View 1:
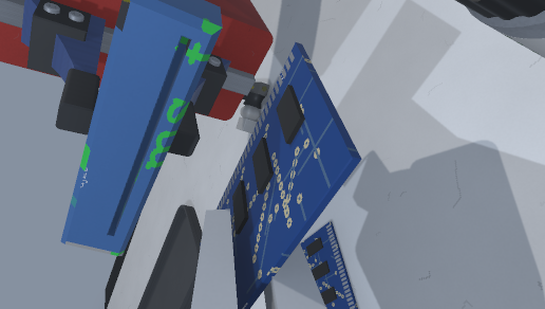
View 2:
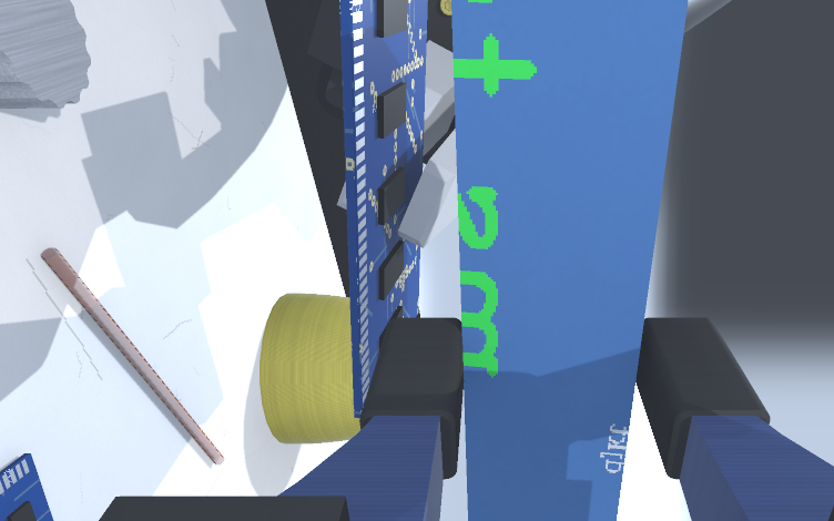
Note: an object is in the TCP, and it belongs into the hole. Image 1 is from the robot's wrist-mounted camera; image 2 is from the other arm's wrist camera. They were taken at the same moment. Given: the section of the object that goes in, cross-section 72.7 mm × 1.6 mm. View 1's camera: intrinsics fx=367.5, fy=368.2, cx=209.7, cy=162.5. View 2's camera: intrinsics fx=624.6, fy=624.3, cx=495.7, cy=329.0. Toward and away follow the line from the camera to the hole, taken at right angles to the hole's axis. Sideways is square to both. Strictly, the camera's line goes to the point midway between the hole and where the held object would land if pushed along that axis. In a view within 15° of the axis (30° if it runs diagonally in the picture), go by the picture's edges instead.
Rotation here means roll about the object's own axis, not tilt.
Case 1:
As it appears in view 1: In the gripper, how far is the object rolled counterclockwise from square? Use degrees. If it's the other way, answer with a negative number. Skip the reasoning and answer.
-21
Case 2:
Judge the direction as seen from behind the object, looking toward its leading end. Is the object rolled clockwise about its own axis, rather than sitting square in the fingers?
yes
